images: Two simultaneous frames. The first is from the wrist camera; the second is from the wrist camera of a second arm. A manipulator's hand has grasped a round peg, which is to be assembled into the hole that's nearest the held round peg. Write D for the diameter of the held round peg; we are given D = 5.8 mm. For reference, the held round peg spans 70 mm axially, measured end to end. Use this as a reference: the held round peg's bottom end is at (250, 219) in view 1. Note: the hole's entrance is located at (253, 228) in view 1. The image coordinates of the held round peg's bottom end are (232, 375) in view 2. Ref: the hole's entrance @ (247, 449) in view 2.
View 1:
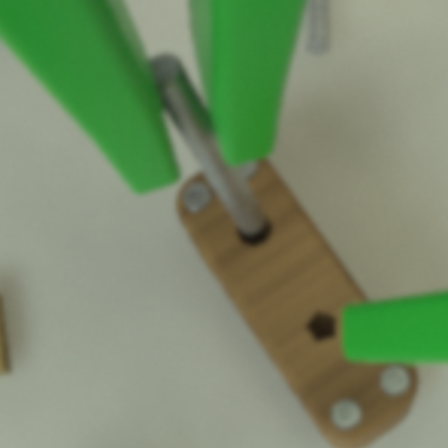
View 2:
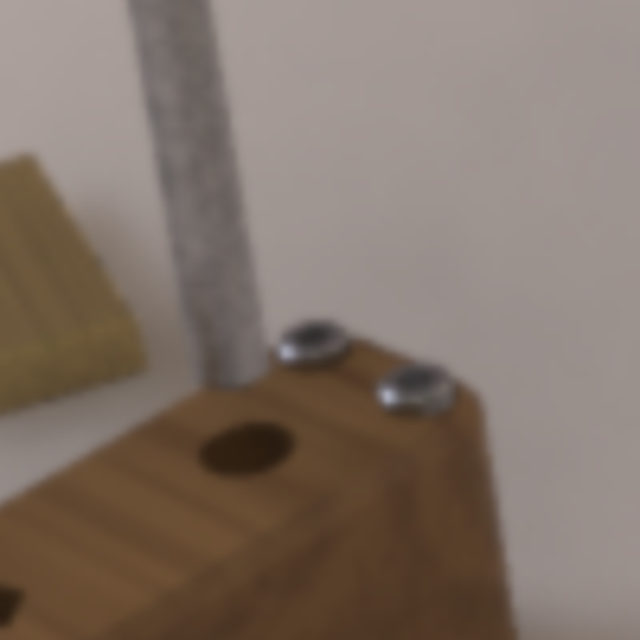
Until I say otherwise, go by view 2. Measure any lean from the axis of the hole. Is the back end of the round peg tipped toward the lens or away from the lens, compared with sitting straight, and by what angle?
Away from the lens, 5°
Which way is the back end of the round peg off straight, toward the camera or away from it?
Away from the camera, by 5°.
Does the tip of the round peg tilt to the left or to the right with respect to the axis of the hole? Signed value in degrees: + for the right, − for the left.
-1
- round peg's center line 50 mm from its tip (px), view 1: (193, 122)
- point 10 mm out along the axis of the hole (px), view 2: (225, 334)
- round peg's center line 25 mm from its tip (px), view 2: (178, 56)
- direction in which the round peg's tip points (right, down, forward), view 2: [0.12, 0.90, 0.41]
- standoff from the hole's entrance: 6.5 mm
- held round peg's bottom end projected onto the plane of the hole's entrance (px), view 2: (246, 449)
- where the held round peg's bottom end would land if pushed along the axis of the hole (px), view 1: (254, 229)
